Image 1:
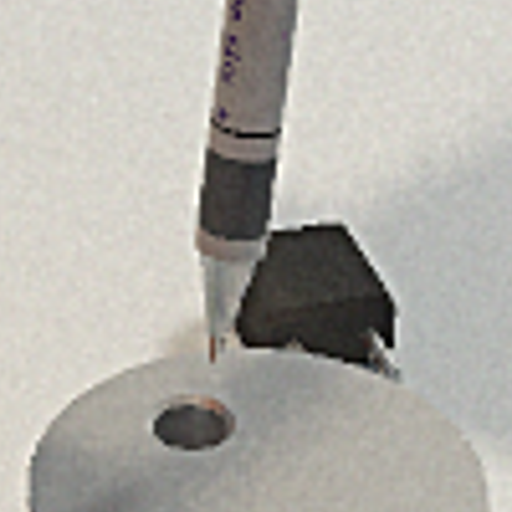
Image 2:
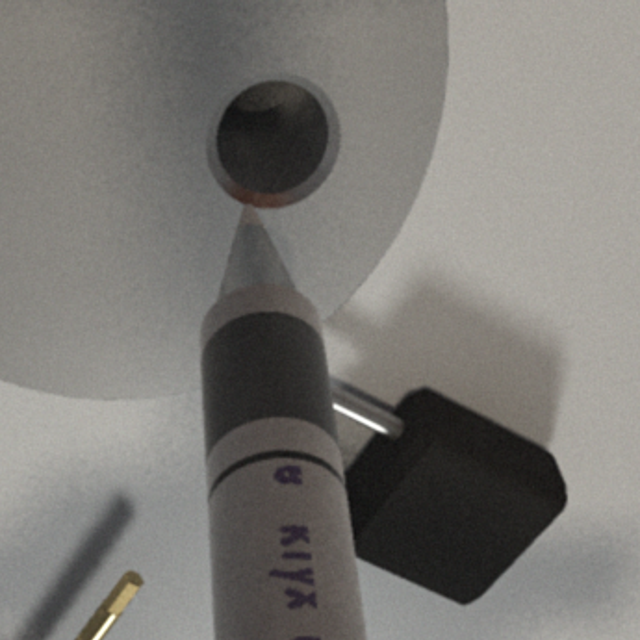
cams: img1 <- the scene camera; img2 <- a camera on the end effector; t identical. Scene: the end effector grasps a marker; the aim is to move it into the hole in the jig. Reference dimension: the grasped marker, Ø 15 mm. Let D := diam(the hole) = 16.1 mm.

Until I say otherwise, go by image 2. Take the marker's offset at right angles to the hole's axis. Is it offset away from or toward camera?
Away
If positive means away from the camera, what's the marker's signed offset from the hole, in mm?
+1.4 mm
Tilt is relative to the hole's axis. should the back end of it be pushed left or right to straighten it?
right
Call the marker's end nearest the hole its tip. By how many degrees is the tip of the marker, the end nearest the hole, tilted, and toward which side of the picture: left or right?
2° to the right
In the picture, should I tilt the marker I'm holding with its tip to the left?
Yes
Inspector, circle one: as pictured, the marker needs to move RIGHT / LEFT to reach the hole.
Right
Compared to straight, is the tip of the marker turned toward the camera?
Yes
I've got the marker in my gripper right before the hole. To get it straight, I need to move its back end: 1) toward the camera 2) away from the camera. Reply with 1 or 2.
1
